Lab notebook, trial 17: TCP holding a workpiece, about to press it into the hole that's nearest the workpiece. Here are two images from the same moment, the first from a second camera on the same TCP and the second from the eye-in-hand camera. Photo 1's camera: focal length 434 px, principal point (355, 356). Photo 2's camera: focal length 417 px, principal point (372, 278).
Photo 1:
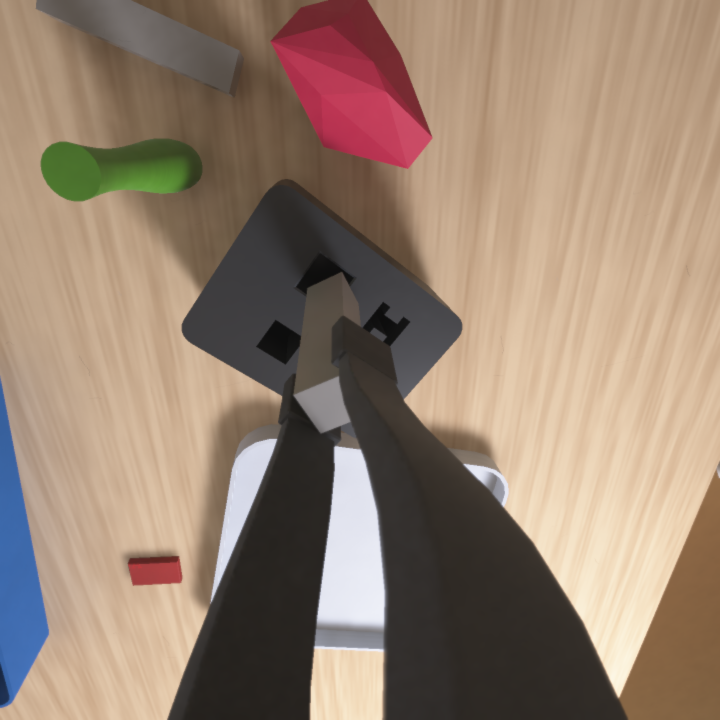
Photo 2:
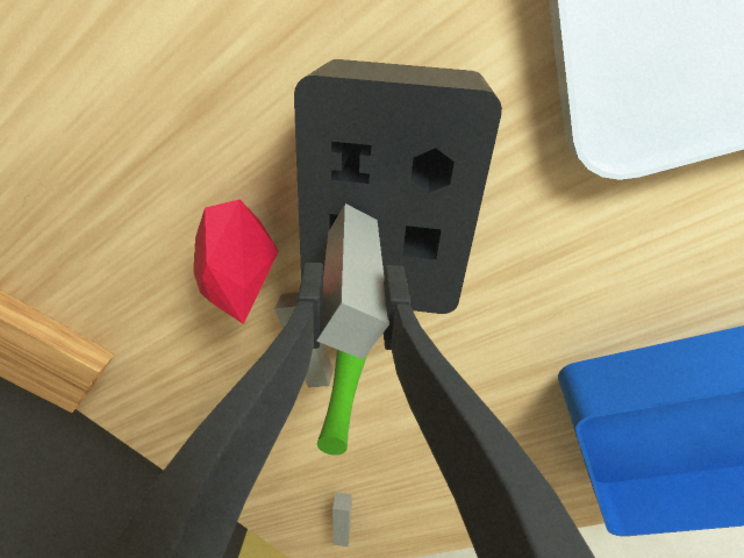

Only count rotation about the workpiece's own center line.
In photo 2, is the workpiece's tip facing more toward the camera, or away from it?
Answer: away

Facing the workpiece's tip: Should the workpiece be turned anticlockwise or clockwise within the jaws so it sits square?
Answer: clockwise

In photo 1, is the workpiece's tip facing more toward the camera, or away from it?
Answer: away
